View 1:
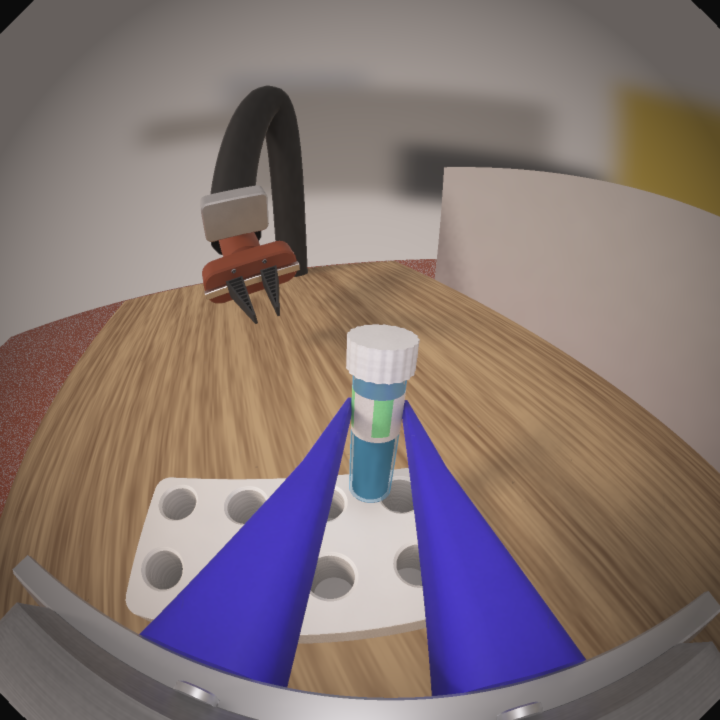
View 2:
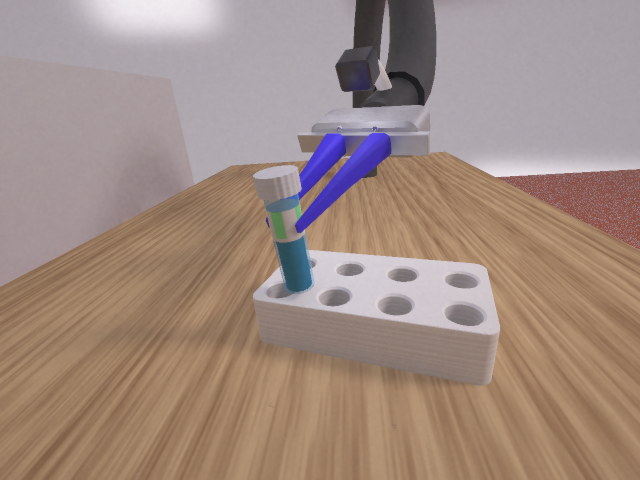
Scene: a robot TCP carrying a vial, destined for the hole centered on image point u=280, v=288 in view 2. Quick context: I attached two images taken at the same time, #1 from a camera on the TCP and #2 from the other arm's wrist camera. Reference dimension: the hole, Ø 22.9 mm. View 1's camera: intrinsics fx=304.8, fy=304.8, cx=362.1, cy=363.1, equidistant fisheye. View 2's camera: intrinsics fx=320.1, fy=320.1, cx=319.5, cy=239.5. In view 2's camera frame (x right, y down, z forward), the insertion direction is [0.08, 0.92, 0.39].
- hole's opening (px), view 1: (401, 494)
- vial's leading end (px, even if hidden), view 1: (369, 488)
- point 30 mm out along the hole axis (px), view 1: (408, 460)
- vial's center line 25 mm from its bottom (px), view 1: (372, 454)
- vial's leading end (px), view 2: (299, 285)
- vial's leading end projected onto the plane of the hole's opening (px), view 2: (300, 293)
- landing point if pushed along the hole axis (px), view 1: (369, 494)
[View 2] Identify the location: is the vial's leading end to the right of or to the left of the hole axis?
right
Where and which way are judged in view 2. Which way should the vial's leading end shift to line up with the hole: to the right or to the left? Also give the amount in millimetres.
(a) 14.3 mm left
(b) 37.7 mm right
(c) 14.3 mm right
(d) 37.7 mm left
a
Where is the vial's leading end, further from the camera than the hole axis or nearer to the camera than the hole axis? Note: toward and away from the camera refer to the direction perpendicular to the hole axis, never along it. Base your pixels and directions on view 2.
nearer
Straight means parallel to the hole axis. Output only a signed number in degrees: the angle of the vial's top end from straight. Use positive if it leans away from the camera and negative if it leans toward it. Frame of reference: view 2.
-3.9
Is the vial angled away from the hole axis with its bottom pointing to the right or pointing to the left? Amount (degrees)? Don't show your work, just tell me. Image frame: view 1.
0.5° left
